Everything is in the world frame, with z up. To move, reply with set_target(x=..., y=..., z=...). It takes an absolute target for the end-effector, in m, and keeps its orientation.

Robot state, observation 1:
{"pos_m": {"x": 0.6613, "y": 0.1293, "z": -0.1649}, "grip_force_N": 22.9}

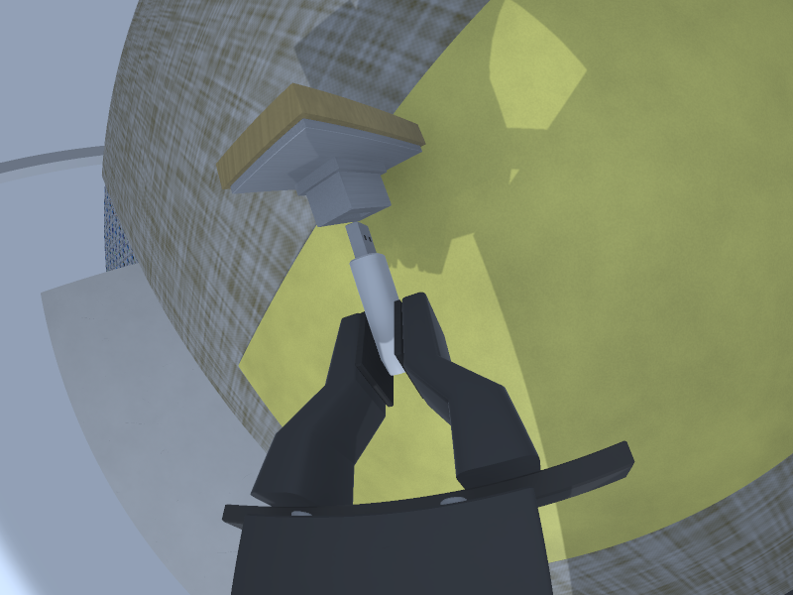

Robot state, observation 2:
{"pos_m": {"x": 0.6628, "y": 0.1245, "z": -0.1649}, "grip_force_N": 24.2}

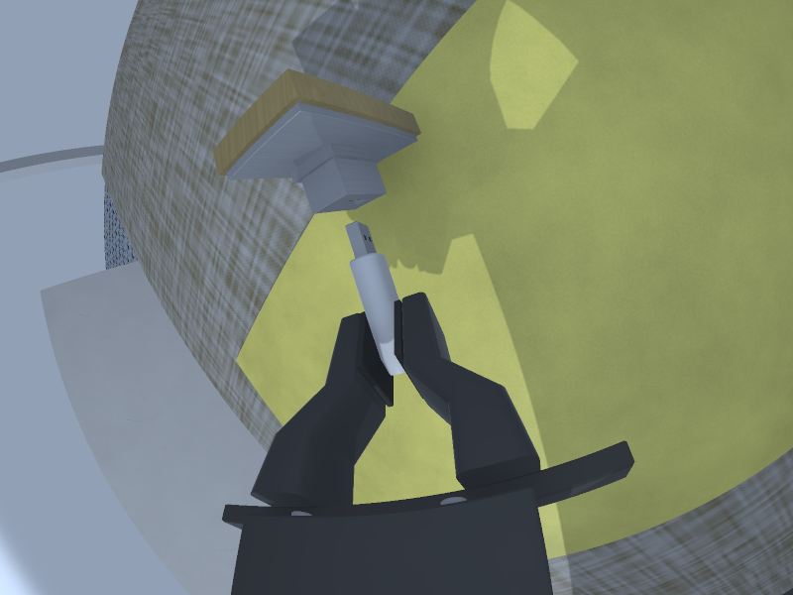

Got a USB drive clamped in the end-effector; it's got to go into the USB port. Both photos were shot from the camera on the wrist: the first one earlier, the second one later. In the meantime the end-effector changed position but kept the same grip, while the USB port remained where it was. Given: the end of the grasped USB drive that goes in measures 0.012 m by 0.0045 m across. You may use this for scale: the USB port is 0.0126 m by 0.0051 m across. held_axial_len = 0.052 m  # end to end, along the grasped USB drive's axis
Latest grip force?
24.2 N
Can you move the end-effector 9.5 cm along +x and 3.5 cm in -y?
set_target(x=0.7578, y=0.0895, z=-0.1649)
